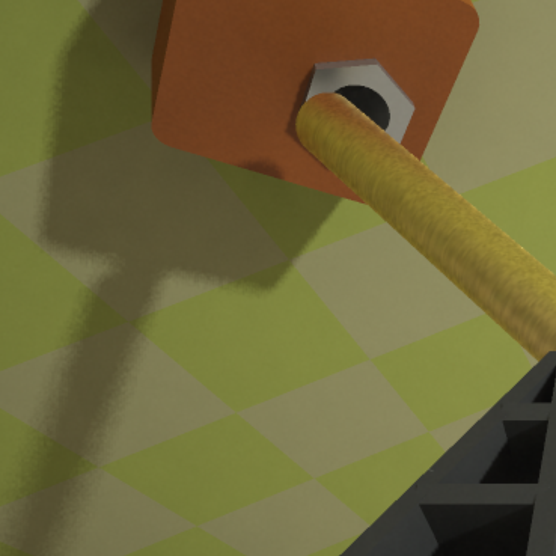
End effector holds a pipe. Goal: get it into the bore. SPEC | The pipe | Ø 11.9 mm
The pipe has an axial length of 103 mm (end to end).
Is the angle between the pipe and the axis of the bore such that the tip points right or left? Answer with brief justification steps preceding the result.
Tip at [327, 124]
50 mm back along its center line: [491, 269]
If it were straight, that would be at [366, 305]
The difference has a component of 131.0 px right
At about 6.56 px/mm, that's 131.0 / 6.56 = 20.0 mm
Its back end leans asin(20.0 / 50) = 24° that way, so its tip points left
Final answer: left
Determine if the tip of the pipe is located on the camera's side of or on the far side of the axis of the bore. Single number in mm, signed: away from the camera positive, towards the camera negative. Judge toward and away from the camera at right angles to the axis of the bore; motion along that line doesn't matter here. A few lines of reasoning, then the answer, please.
Tip at [327, 124], bore at [358, 114]
Gap along the axis ≈ 11.5 mm
Pushed straight in, it lands at [319, 91]
Its miss has a component of 25.8 px towards the camera
Scale that way ≈ 4.94 px/mm
Offset = 25.8 / 4.94 = 5.2 mm
Final answer: -5.2
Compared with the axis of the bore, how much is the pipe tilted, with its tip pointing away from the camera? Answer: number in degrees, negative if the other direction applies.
0
